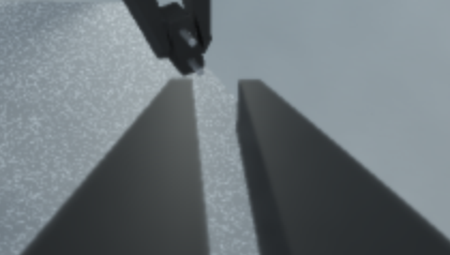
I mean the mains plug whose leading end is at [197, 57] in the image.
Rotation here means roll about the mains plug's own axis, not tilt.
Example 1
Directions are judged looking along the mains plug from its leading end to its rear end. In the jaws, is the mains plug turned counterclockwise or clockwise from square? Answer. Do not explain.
Counterclockwise
